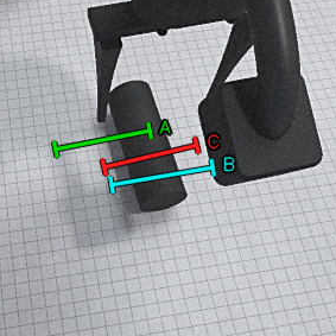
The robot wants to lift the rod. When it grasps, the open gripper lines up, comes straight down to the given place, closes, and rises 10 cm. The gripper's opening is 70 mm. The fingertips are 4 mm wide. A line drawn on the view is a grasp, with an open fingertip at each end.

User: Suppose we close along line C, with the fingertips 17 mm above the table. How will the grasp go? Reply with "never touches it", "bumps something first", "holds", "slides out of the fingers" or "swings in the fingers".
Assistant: holds
